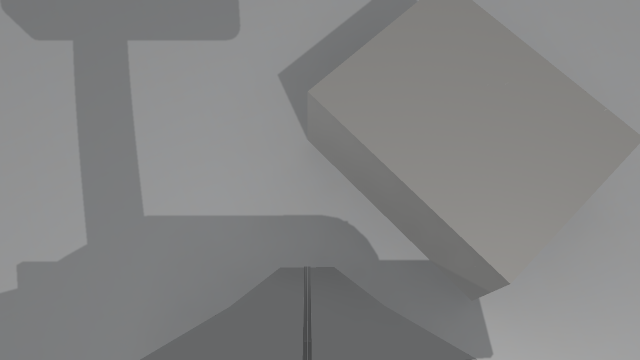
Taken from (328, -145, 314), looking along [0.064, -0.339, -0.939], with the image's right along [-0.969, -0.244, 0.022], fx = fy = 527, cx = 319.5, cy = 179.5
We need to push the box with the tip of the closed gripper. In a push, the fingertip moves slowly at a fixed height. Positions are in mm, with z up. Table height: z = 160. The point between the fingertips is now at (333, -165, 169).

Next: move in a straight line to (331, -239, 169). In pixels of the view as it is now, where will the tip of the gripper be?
(372, 66)

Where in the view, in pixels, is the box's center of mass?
(458, 139)

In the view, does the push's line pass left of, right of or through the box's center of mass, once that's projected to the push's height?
Left of it

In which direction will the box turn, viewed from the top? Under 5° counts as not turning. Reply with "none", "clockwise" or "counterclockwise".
clockwise
